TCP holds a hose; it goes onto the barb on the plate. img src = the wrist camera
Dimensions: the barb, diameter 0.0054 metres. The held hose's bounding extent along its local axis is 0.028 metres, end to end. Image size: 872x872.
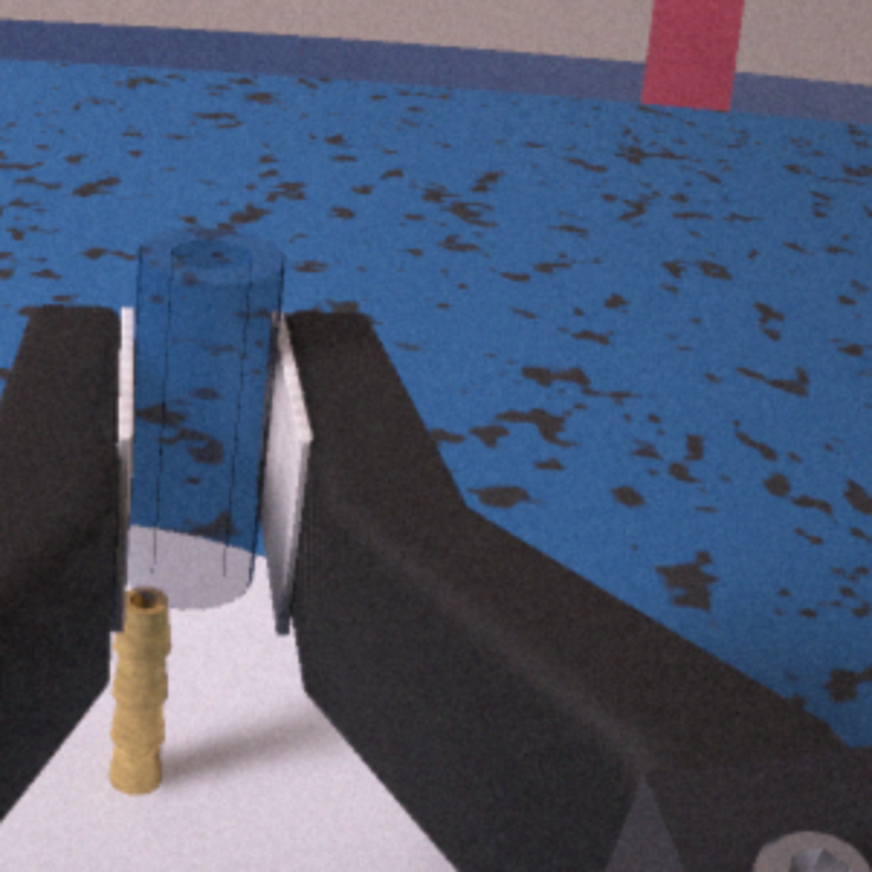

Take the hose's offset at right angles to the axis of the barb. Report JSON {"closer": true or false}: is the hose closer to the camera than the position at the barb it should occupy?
{"closer": true}
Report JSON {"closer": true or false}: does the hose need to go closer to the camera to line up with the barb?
{"closer": false}
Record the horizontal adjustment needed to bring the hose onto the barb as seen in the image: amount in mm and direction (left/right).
3.5 mm left
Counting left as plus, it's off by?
-3.5 mm
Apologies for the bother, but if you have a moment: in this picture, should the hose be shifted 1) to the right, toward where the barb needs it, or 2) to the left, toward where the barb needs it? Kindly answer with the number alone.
2
